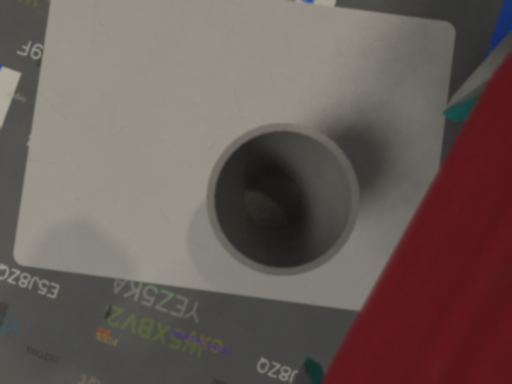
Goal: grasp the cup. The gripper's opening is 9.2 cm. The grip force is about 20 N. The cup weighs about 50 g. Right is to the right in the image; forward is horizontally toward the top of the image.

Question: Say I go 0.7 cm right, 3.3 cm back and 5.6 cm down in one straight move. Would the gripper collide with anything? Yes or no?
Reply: No
